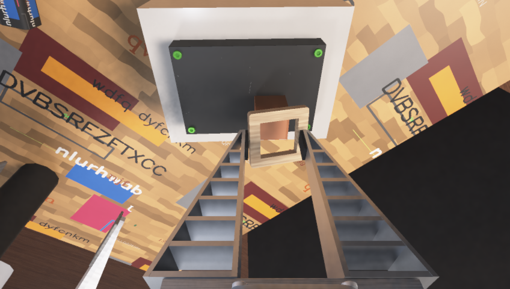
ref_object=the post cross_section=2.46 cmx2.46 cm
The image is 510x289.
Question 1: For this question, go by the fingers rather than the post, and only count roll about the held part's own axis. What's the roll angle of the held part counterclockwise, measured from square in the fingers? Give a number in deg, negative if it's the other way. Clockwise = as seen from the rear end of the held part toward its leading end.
1

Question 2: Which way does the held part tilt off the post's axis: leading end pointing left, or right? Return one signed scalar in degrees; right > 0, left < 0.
-14

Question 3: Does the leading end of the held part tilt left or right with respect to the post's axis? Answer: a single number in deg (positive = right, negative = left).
-14

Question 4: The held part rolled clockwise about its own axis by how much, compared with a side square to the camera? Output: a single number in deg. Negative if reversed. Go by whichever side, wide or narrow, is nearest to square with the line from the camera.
33

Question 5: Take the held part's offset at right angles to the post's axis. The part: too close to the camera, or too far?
Too close

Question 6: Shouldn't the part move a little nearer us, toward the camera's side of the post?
No

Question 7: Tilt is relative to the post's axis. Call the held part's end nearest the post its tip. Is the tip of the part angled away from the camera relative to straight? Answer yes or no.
yes
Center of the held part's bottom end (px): (276, 135)
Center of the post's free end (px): (272, 128)
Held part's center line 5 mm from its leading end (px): (279, 138)
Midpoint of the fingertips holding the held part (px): (273, 135)
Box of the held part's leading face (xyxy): [247, 104, 305, 164]
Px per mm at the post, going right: 1.3
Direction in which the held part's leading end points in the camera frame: [-0.25, -0.46, 0.85]
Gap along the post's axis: 20.5 mm
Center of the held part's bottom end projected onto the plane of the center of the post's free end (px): (273, 118)
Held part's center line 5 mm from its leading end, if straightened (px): (277, 140)
